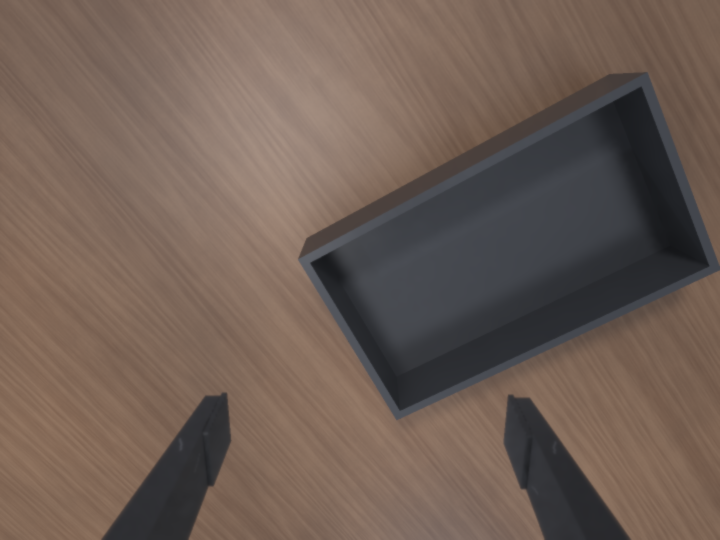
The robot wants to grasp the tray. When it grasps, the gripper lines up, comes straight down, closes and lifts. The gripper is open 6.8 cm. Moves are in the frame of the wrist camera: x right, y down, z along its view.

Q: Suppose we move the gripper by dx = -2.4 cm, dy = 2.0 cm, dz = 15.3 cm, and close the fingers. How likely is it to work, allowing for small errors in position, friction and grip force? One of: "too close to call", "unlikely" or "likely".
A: unlikely
